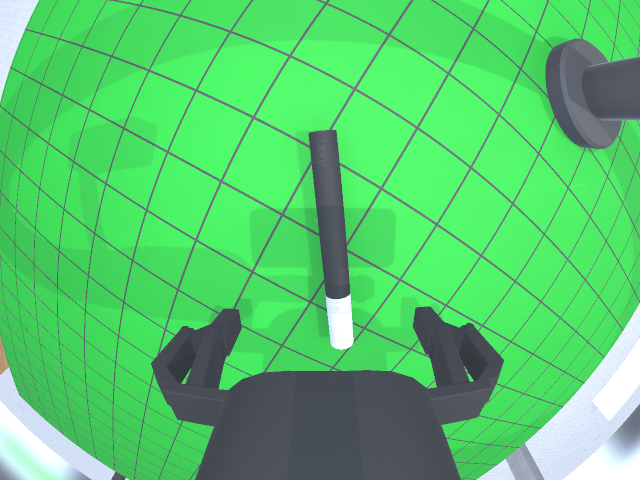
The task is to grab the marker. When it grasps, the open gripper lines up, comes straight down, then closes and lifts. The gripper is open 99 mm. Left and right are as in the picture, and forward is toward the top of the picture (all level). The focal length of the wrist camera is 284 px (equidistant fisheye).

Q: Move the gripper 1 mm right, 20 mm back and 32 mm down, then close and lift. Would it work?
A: Yes

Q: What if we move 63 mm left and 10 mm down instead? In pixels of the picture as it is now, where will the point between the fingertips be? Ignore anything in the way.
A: [224, 307]
